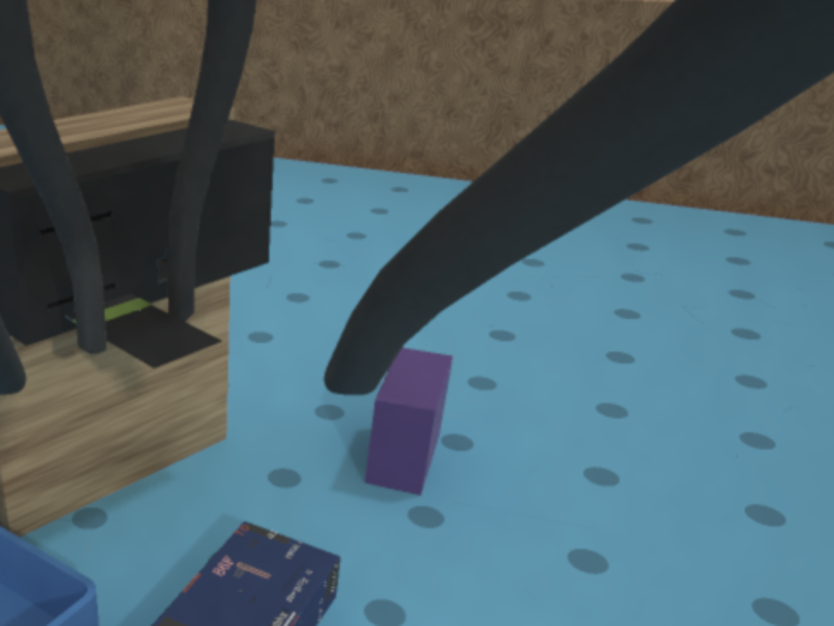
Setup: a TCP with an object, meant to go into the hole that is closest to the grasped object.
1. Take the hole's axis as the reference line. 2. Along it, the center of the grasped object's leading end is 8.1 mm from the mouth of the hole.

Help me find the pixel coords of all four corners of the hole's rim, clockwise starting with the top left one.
[47, 305], [115, 283], [115, 287], [47, 309]
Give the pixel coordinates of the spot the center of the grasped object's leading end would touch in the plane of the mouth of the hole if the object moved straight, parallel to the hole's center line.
[82, 296]
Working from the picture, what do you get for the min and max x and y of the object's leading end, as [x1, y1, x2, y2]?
[66, 294, 129, 316]
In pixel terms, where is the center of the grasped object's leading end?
[98, 304]
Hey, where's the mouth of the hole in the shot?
[82, 296]
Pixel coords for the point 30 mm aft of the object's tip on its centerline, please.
[165, 341]
